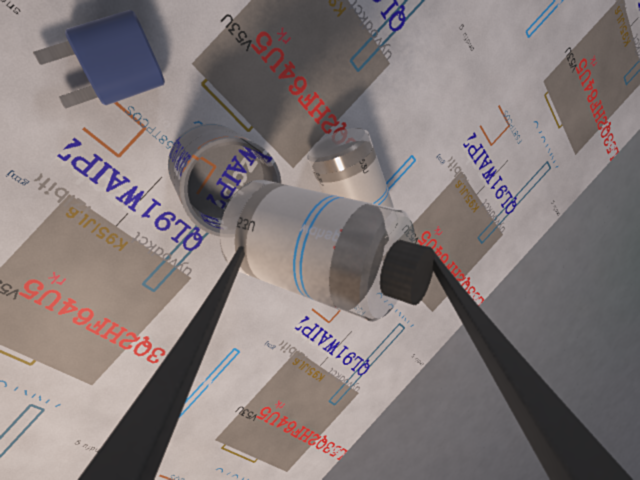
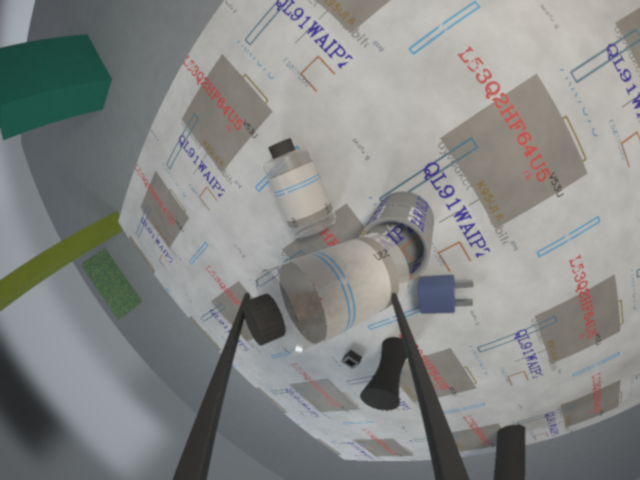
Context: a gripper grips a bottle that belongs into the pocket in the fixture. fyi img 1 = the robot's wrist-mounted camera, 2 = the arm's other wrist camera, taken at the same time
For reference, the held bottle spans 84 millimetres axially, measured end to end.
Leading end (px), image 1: [252, 225]
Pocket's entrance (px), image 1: [233, 189]
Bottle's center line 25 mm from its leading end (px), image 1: [294, 238]
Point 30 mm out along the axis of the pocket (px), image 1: [247, 205]
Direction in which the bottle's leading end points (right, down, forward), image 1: [-0.82, -0.24, 0.52]
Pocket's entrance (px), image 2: [392, 252]
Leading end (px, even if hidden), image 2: [383, 267]
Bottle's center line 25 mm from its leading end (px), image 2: [351, 282]
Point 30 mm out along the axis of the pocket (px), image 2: [383, 275]
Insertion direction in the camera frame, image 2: [0.40, -0.44, 0.80]
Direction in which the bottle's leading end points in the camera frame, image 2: [0.82, -0.26, 0.51]
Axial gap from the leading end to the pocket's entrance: 34.7 mm
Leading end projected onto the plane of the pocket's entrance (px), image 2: [393, 241]
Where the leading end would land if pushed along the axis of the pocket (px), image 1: [234, 205]
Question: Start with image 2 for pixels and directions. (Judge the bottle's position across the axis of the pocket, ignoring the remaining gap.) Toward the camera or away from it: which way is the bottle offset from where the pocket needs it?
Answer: Toward
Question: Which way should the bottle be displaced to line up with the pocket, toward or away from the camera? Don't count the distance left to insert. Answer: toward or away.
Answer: away
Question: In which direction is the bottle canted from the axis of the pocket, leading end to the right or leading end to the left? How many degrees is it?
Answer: Right, 31°
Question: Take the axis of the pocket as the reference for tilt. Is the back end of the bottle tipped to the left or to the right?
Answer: left
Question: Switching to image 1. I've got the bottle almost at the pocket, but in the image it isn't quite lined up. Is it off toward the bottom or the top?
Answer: bottom
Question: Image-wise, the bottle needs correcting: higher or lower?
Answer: Higher
